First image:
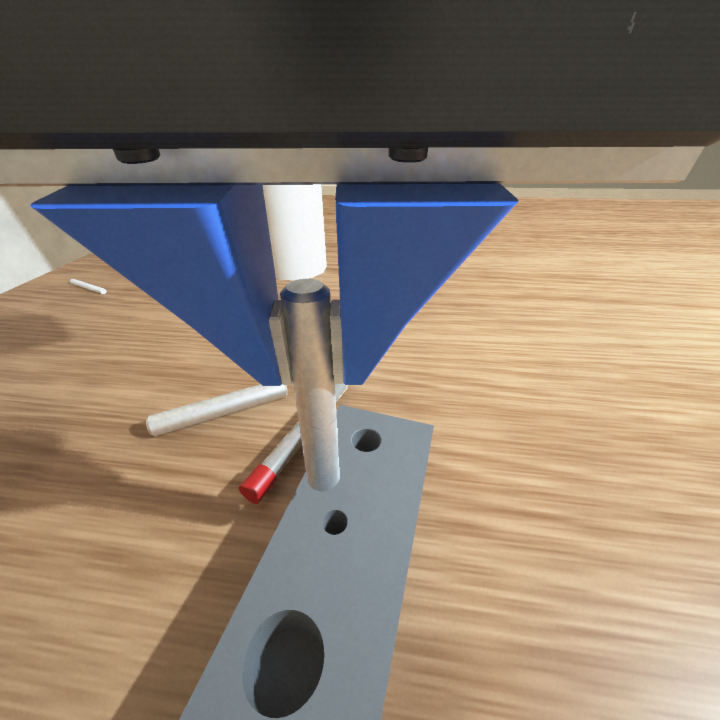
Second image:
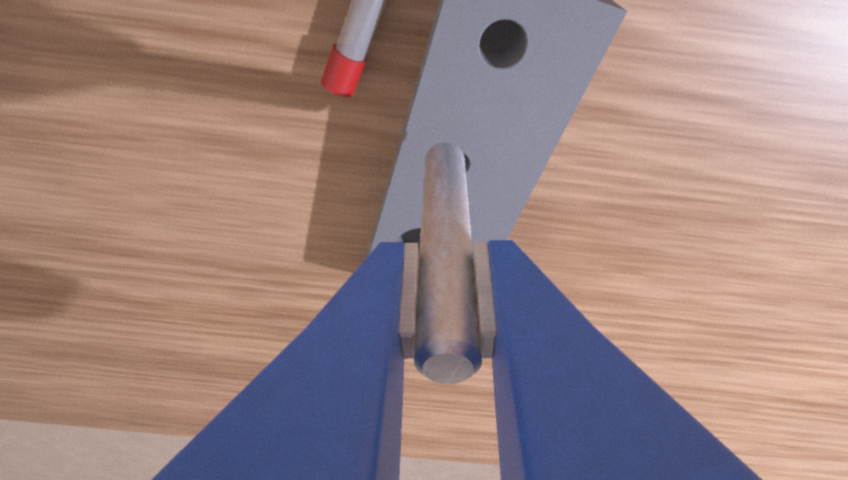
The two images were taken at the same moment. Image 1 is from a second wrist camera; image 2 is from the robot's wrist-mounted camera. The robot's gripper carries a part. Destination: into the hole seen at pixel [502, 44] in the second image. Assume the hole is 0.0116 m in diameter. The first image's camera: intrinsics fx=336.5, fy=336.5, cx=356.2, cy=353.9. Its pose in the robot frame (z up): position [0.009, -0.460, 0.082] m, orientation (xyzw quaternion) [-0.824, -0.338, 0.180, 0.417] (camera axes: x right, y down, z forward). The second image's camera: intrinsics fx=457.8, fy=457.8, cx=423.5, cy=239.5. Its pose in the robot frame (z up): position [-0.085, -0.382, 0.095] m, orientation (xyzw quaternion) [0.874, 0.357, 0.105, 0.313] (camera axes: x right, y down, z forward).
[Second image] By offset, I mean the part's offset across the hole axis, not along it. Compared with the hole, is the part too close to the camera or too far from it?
Too far
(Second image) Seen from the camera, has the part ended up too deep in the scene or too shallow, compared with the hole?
Too deep
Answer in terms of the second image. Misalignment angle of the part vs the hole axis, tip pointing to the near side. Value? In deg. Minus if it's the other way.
-0.5
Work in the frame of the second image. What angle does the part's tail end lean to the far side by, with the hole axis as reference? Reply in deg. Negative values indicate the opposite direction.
-0.5
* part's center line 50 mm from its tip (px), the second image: (446, 291)
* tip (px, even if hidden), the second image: (444, 158)
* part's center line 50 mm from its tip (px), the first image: (311, 351)
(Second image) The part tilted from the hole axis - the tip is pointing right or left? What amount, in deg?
left, 0.8°
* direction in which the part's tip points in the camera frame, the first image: [0.00, 0.82, 0.58]
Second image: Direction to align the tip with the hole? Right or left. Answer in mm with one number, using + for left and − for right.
-17.8
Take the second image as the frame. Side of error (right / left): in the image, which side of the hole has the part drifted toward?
Left
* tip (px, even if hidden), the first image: (323, 479)
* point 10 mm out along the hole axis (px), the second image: (506, 57)
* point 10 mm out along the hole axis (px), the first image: (366, 422)
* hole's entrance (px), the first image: (366, 439)
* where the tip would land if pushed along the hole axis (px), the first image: (326, 498)
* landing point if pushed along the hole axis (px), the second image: (444, 139)
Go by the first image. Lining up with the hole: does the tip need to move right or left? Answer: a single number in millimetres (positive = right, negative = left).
15.8
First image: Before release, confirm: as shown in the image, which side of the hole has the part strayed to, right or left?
Left
